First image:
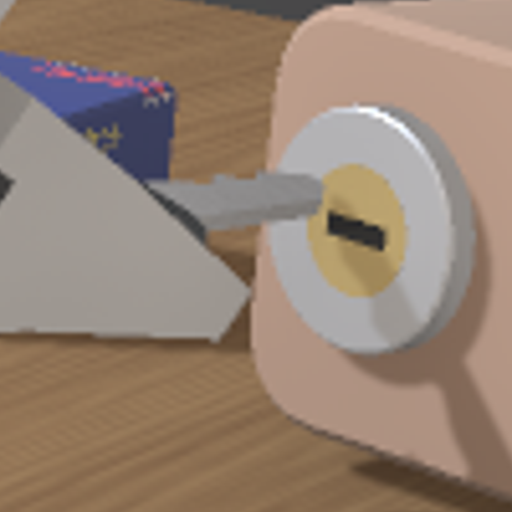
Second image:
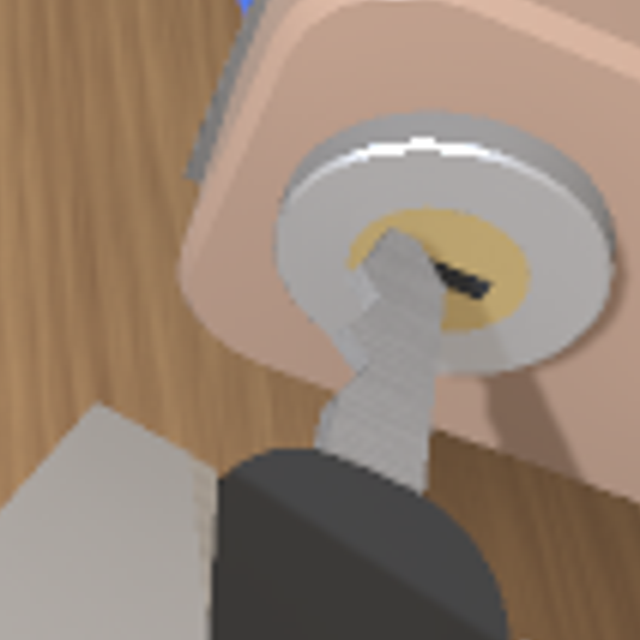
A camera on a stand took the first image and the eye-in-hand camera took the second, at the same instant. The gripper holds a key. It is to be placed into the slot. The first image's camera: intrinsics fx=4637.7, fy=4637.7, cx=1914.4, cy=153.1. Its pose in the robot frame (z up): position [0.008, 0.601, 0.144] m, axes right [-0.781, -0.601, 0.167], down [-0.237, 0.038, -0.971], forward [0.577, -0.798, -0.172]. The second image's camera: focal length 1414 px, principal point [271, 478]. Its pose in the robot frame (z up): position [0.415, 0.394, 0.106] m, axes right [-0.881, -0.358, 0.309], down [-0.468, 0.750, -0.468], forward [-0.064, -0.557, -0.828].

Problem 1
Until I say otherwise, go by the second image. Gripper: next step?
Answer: Swing the key's back end 3.2 deg left, pivoting on its tip. Twist it 13.0 deg counterclockwise, as seen from its back end. Shift the key 3.4 mm right and 4.8 mm away from the camera. Then slide it straight in.
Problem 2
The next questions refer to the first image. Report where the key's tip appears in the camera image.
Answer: [313, 187]
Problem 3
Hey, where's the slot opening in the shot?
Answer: [356, 231]
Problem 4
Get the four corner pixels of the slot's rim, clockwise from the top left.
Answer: [328, 210], [387, 229], [384, 252], [326, 233]
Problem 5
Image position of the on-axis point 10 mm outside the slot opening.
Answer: [281, 240]
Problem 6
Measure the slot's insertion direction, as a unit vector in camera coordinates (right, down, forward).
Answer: [0.46, -0.08, 0.89]
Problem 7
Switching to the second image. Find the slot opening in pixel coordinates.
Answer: [438, 272]
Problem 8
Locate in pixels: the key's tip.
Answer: [397, 240]
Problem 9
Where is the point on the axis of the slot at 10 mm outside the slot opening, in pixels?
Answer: [418, 375]
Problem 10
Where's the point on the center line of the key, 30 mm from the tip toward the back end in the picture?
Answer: [349, 606]
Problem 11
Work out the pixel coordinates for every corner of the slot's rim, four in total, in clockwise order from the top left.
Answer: [394, 243], [494, 282], [480, 301], [381, 263]
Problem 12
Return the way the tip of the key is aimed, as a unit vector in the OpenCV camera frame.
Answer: [0.15, -0.84, 0.52]
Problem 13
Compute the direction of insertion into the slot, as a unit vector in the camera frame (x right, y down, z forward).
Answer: [0.20, -0.82, 0.54]
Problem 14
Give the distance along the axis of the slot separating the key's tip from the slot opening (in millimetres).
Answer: 1.9 mm
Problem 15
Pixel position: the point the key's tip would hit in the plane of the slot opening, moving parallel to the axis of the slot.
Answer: [402, 221]
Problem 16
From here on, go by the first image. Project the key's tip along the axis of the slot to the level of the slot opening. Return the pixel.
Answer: [328, 185]
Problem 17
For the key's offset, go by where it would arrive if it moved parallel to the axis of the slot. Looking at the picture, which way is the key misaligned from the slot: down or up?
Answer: Up
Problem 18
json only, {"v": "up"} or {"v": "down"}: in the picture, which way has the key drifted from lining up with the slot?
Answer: {"v": "up"}
